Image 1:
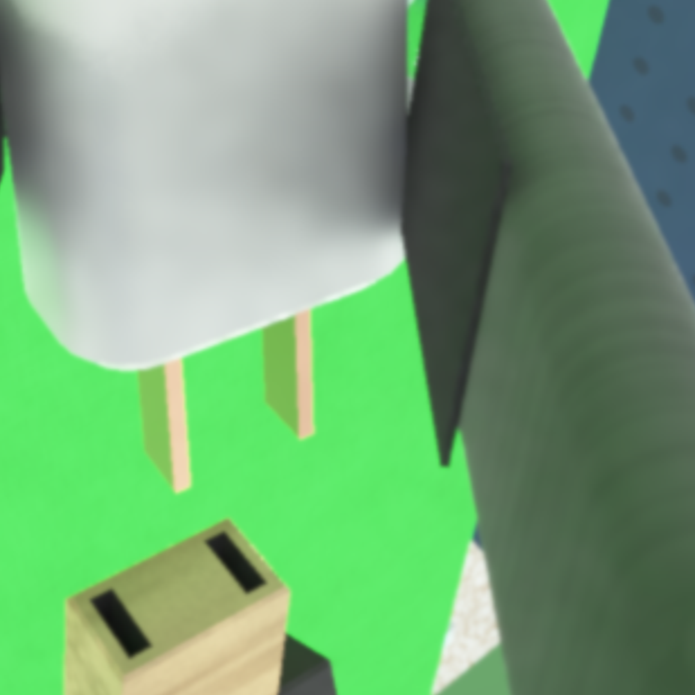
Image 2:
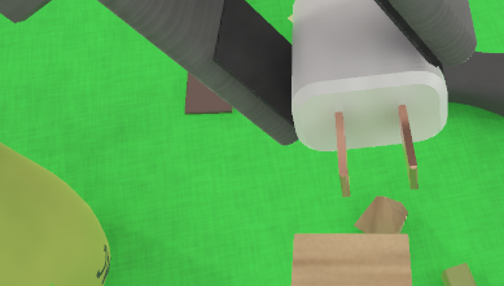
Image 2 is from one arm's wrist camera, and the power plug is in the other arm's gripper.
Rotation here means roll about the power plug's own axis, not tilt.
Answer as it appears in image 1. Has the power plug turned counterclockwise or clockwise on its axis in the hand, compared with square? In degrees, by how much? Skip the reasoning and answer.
counterclockwise, 30°
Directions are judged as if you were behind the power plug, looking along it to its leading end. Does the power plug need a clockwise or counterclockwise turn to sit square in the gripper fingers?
clockwise
